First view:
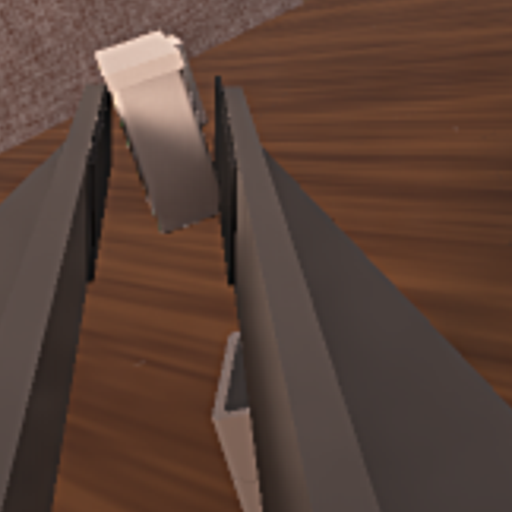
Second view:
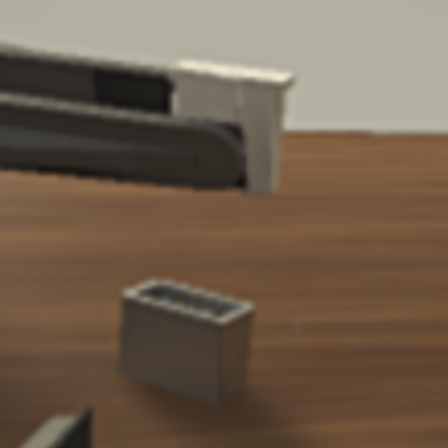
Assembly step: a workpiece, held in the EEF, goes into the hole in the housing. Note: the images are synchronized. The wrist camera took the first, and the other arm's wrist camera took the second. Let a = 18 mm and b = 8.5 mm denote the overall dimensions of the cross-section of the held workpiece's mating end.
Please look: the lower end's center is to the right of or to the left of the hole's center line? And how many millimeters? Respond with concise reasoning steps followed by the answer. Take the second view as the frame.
Lower end at [222, 184], hole at [188, 299]
Gap along the axis ≈ 21.1 mm
Pushed straight in, it lands at [212, 298]
Its miss has a component of 23.3 px to the right
Scale that way ≈ 5.67 px/mm
Offset = 23.3 / 5.67 = 4.1 mm
Answer: Right, 4.1 mm
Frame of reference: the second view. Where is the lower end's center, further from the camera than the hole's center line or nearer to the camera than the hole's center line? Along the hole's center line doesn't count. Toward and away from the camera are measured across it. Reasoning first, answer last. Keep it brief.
The second view: lower end at [222, 184], hole at [188, 299]
The first view: lower end at [184, 203], hole at [266, 364]
Let g be the gap along the axis, d the offset away from the second view's camera, and s the offset to the right in the second view
s ≈ 4.1 mm
In the second view it looks 20.6 mm out along the axis: 0.95 g + 0.32 d = 20.6
In the first view it looks -3.2 mm across the axis (right is positive): -0.95 d - 0.31 s = -3.2
Solving: g = 21.0 mm, d = 2.0 mm
Answer: Further
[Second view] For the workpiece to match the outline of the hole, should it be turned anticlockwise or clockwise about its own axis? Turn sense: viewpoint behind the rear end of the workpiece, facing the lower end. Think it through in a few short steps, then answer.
Across its lower end, its midline runs from [172, 176] to [272, 191]
Matched to the hole, that would run from [178, 174] to [267, 194]
So it's rolled about 17° anticlockwise
Answer: Clockwise
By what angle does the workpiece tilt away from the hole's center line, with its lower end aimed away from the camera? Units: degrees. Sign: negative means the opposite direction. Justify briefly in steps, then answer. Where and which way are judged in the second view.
If it were straight, the workpiece would be seen about 76° from end-on
It's seen about 76° from end-on
Its rear end leans 76 - 76 = 0°
Answer: 0
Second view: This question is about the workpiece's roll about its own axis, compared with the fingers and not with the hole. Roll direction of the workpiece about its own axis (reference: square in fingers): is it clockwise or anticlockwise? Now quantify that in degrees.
Anticlockwise, 8°
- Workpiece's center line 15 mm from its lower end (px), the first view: [146, 89]
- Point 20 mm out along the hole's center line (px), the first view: [215, 211]
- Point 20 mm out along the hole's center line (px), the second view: [197, 190]
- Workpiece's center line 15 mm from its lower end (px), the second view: [230, 99]
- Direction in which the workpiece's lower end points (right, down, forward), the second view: [-0.10, 0.96, 0.28]
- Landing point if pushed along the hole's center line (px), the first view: [237, 361]
